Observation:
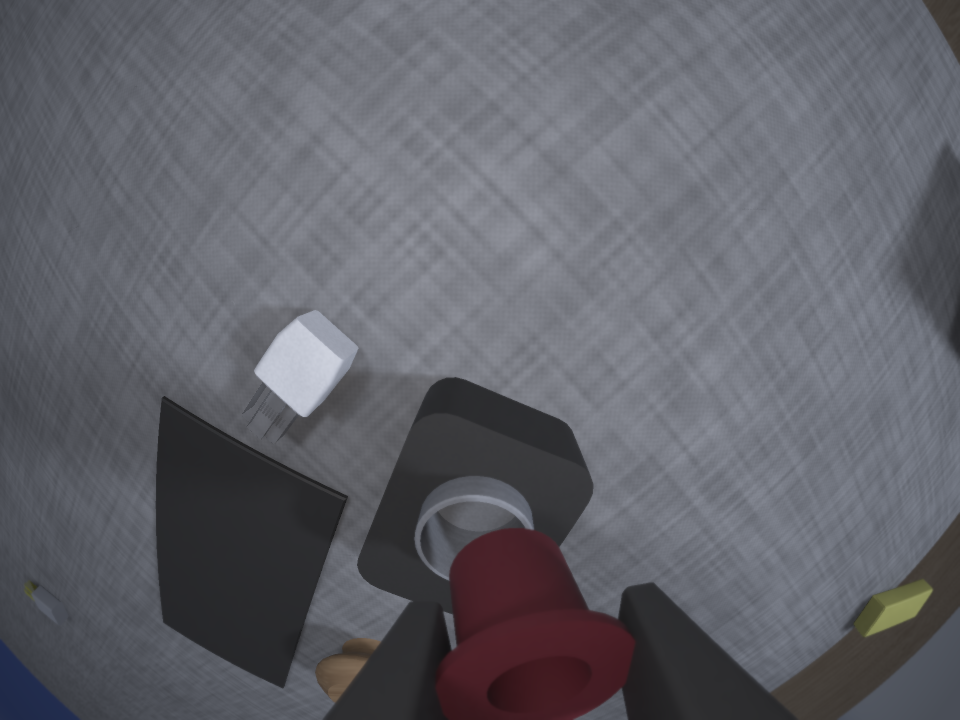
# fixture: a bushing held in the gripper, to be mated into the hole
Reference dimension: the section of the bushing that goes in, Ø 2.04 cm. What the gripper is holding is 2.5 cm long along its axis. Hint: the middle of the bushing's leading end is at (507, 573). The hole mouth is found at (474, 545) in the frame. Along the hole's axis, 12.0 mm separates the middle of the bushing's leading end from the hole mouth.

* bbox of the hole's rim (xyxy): [420, 501, 529, 583]
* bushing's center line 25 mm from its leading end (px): (540, 687)
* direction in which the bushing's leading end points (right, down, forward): [-0.12, -0.21, 0.97]
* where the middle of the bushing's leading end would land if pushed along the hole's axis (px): (505, 533)

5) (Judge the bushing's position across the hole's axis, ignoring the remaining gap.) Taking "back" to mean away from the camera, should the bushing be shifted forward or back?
back

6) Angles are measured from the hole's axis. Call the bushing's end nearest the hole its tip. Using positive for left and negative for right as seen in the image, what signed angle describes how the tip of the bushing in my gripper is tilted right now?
9°

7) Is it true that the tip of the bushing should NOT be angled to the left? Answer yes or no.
yes

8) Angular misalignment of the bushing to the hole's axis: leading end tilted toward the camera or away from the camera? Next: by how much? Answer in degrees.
away, 2°

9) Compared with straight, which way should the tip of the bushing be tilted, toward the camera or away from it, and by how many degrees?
Toward the camera, 2°

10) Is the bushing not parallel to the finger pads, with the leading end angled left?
yes

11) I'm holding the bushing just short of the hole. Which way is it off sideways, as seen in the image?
Right.
